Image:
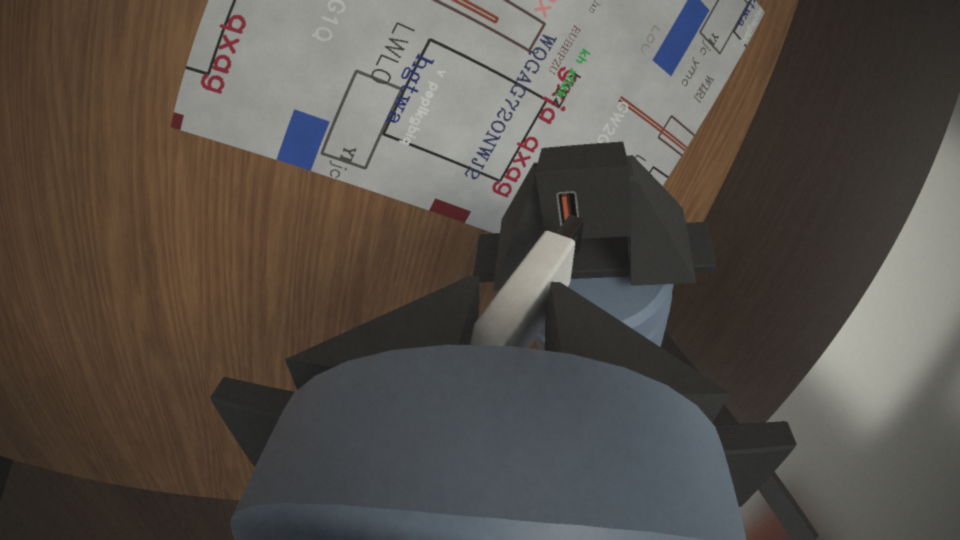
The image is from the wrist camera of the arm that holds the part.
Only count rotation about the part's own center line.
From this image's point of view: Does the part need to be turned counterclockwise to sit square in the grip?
no
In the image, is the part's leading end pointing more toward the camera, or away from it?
away
